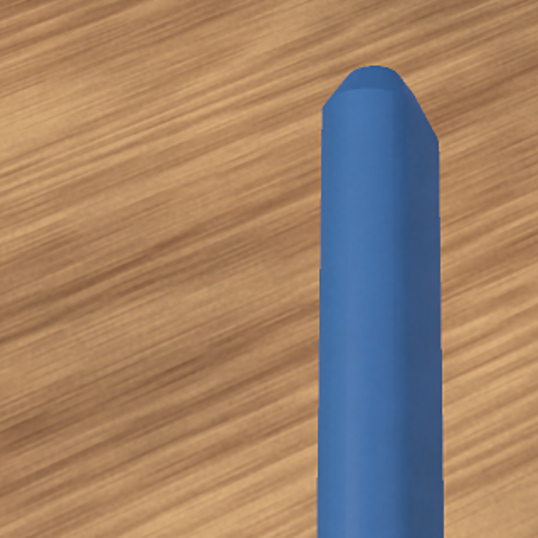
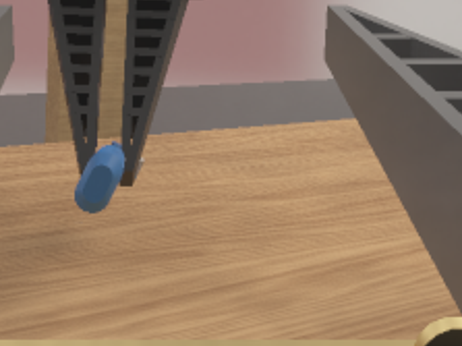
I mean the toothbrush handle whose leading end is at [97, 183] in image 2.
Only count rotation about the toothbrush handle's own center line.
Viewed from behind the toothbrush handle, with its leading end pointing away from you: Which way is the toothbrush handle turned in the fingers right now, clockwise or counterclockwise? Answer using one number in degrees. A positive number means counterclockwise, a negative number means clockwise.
24
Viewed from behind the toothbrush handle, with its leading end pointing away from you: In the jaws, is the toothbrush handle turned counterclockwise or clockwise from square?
Counterclockwise
